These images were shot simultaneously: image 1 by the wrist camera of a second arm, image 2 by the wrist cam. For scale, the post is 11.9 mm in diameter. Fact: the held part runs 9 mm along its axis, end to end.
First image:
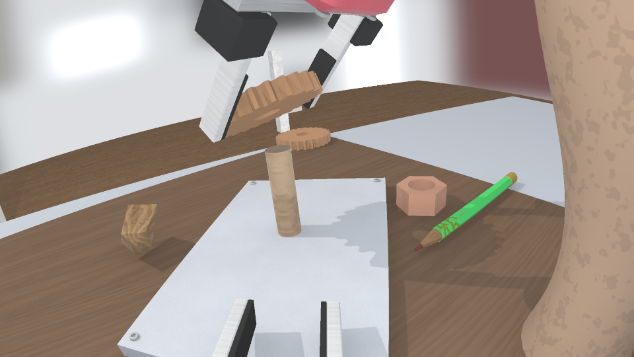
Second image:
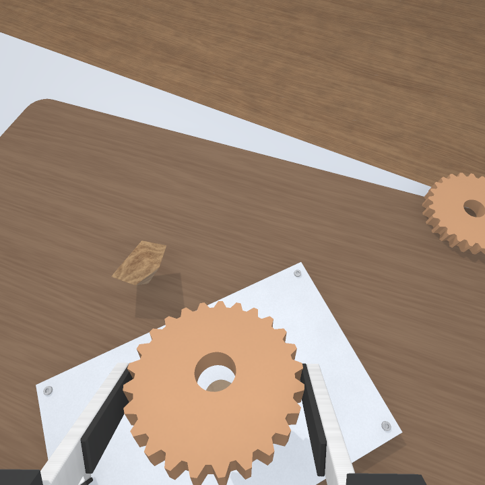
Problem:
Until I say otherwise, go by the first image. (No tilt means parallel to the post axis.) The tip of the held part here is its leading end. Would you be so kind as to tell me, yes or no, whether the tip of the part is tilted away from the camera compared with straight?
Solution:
No

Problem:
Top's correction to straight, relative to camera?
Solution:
18° toward the camera.

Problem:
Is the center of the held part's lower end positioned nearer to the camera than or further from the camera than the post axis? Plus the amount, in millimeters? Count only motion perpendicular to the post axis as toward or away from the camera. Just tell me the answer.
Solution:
Further, 3.0 mm

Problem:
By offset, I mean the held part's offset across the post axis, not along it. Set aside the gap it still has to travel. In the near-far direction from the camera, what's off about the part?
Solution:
It's too far from the camera.

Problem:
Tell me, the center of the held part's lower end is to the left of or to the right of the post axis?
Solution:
Left

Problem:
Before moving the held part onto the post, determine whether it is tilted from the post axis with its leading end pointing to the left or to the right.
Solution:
Right

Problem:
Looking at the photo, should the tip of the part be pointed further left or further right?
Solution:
It should be pointed further left.

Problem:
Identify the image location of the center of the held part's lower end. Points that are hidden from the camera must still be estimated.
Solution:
(266,114)

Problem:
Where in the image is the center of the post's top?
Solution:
(277,148)

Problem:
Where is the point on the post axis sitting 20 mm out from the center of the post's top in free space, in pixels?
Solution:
(272,105)

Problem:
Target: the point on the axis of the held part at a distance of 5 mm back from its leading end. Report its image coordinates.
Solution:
(262,104)

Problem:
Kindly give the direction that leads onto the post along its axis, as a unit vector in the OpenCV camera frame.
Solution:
[0.09, 0.92, 0.38]

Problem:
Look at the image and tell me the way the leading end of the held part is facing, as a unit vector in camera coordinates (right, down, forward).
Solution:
[0.40, 0.91, 0.10]

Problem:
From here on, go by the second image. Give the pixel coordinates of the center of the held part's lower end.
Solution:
(216,383)

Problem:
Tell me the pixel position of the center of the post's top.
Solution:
(220,397)

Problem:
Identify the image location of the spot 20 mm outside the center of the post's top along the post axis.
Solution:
(214,397)

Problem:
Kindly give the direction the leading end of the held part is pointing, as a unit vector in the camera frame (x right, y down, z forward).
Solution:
[-0.01, 0.76, 0.65]

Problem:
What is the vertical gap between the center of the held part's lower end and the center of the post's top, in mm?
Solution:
15.6 mm

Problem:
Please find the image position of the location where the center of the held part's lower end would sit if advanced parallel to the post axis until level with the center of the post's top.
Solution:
(221,384)

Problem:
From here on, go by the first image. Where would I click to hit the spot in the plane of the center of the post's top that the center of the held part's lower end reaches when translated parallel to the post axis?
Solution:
(271,147)

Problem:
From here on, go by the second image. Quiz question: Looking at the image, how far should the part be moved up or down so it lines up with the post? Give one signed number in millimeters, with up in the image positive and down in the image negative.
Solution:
-4.1 mm

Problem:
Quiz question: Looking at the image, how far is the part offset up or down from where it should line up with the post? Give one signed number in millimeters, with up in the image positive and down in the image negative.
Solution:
+4.1 mm
